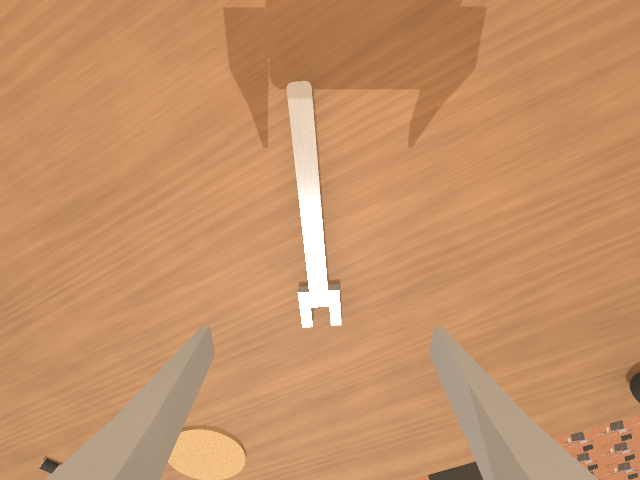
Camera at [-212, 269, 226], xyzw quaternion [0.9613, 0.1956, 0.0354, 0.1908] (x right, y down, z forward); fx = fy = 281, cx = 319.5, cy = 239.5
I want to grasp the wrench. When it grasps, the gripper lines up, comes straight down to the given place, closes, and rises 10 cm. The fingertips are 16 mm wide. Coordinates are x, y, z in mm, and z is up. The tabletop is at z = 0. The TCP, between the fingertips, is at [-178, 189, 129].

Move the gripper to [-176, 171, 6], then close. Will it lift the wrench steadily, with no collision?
Yes.

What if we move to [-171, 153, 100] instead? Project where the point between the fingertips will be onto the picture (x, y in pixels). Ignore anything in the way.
[308, 352]

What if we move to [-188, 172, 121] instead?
[288, 345]
